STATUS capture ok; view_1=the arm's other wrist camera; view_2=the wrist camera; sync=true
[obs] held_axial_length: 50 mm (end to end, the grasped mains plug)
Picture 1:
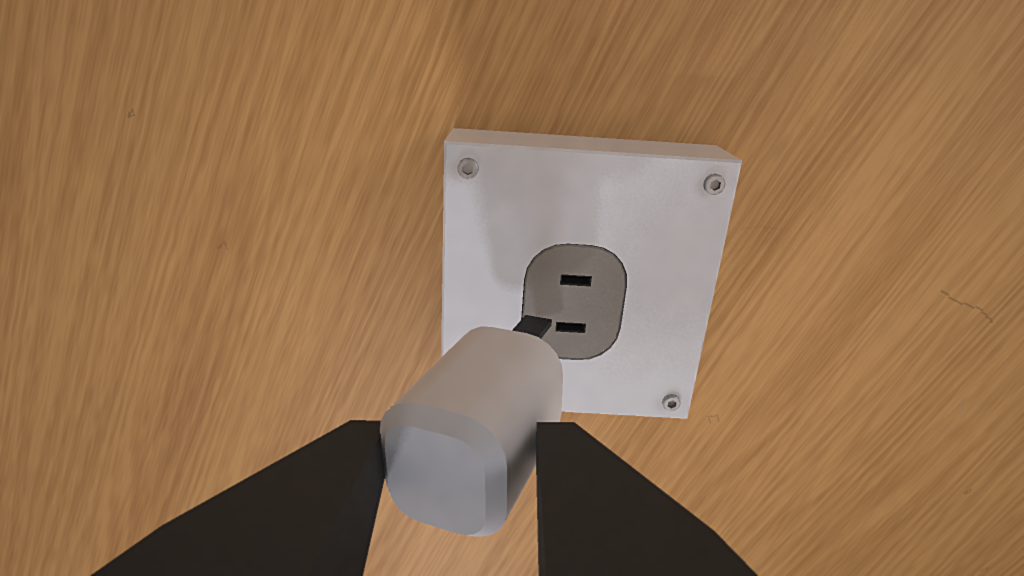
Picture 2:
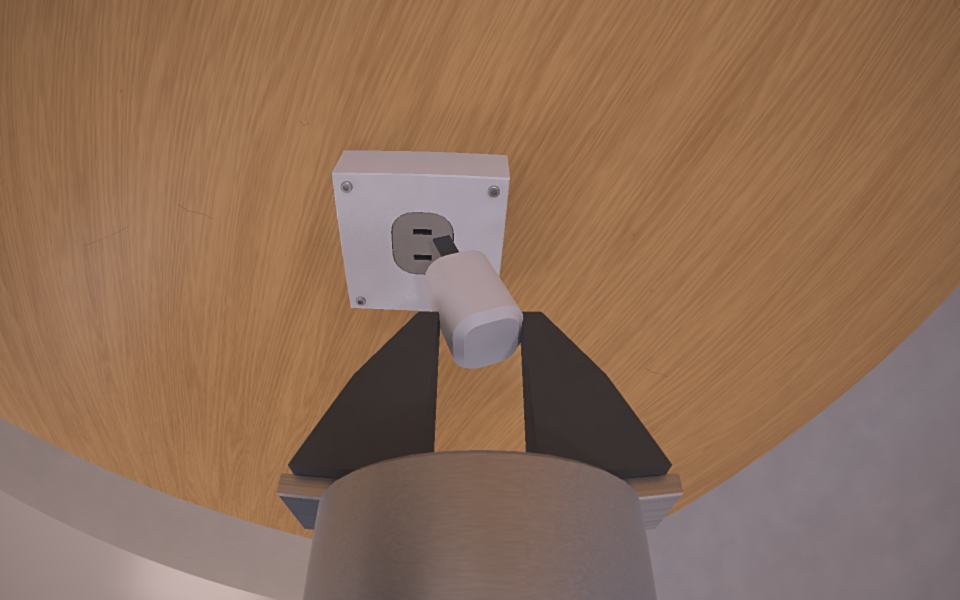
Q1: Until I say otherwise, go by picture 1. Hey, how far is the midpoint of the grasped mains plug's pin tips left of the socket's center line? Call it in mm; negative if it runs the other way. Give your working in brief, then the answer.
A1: Leading end at (538, 344), socket at (573, 304)
Gap along the axis ≈ 11.3 mm
Pushed straight in, it lands at (537, 322)
Its miss has a component of 37.8 px left
Scale that way ≈ 4.06 px/mm
Offset = 37.8 / 4.06 = 9.3 mm
=> 9.3
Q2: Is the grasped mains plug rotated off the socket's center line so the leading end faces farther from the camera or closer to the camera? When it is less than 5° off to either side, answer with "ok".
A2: ok
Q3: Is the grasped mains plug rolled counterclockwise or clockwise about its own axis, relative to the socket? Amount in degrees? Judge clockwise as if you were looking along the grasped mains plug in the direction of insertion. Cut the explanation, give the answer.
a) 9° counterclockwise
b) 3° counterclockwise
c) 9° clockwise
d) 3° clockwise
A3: b
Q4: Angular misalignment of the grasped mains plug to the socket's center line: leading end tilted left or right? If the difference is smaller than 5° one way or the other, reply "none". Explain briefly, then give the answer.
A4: Leading end at (538, 344)
50 mm back along its center line: (434, 481)
If it were straight, that would be at (547, 497)
The difference has a component of 111.2 px left
At about 6.3 px/mm, that's 111.2 / 6.3 = 17.7 mm
Its tail end leans asin(17.7 / 50) = 21° that way, so its leading end points right
=> right
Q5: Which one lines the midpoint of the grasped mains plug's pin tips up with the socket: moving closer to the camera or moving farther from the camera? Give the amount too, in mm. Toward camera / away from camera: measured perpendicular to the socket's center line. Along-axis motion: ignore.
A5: 3.8 mm closer
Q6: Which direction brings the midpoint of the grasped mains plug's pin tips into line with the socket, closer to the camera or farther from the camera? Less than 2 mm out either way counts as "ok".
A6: closer
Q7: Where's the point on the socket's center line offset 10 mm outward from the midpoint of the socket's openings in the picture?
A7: (576, 322)
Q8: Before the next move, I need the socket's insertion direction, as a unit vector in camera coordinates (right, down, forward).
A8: [0.01, -0.40, 0.92]
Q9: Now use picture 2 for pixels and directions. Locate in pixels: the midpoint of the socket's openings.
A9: (422, 244)
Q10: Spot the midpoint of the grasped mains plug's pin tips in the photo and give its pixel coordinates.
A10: (441, 251)
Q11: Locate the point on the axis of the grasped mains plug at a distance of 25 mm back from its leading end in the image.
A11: (464, 292)
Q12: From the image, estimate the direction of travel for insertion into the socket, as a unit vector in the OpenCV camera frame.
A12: [0.00, -0.67, 0.74]
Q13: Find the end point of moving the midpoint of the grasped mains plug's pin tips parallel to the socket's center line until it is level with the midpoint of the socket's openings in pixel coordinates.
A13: (443, 234)
